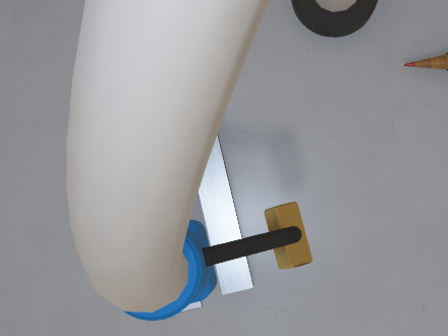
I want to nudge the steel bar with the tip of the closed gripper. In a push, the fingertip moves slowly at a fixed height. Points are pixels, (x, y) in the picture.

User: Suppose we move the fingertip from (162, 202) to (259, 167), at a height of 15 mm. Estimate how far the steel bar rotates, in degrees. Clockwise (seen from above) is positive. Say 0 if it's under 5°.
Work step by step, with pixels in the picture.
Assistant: In the picture, it goes mostly right.
The center of mass is at (219, 208).
The push's line passes above the center of mass.
Pushing right, above the center of mass, turns it clockwise.
Answer: 44
